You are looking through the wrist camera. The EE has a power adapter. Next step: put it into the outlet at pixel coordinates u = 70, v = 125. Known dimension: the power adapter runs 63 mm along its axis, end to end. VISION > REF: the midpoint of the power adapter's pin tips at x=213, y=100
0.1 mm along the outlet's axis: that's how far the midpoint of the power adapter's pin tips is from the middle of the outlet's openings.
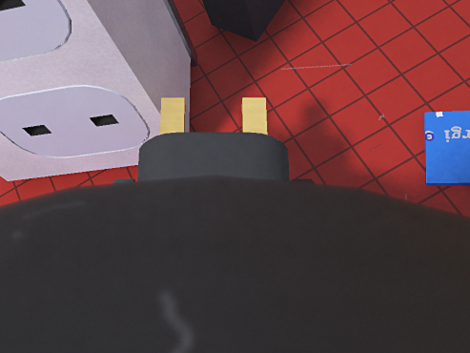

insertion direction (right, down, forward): [0.00, -0.93, 0.38]
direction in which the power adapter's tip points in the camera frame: [0.00, -0.93, 0.38]
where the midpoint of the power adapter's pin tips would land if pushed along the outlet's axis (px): x=213, y=99
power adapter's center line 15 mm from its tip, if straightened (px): x=213, y=148

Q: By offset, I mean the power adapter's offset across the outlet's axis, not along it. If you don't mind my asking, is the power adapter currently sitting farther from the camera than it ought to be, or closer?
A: closer

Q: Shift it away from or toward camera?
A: Away

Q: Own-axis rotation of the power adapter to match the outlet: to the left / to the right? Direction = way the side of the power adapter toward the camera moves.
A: left

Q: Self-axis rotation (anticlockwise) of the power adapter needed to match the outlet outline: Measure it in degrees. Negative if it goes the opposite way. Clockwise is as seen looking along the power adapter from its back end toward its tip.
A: 15

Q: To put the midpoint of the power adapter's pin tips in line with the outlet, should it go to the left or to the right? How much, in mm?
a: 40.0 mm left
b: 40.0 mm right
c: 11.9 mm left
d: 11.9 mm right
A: a

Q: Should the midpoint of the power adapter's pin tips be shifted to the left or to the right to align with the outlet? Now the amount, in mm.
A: 40.0 mm left
